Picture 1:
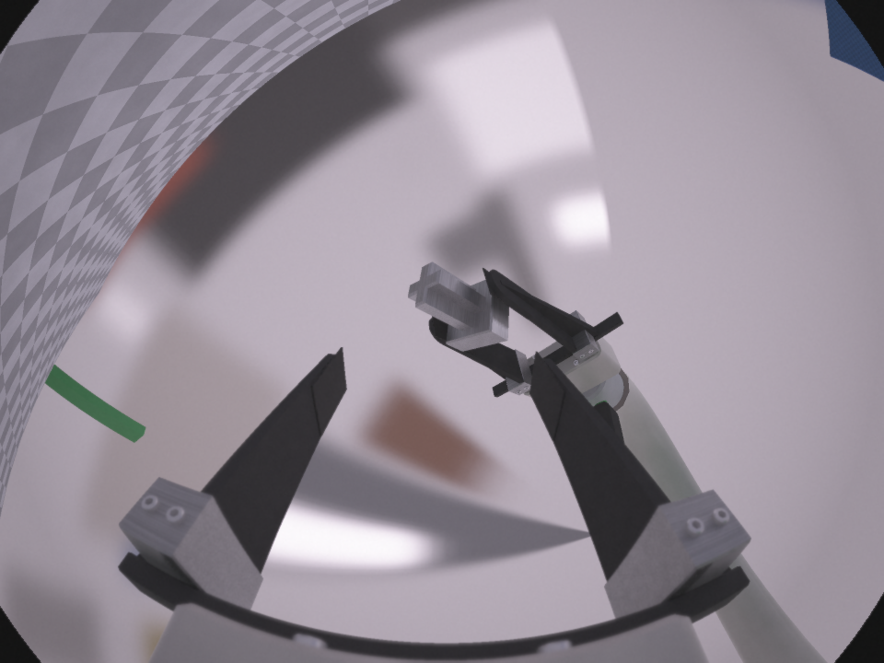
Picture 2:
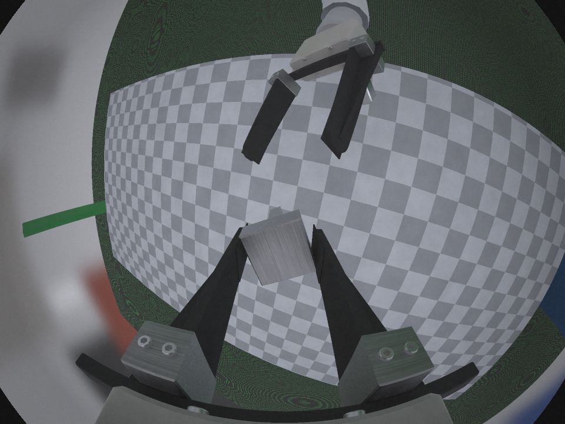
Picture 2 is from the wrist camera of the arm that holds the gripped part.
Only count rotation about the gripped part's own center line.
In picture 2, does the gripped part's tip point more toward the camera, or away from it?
away
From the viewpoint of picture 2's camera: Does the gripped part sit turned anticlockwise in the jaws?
yes
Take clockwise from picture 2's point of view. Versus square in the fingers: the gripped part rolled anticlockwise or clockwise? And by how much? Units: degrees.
anticlockwise, 20.0°
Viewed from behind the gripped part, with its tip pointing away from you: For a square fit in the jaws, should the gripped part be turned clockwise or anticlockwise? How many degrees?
clockwise, 20.0°
